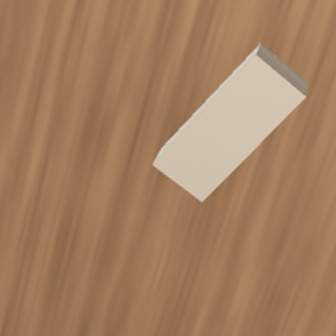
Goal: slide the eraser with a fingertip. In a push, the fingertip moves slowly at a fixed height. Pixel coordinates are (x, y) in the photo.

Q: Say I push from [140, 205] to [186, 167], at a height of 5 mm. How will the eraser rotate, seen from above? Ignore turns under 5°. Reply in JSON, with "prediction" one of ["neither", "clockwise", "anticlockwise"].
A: {"prediction": "neither"}
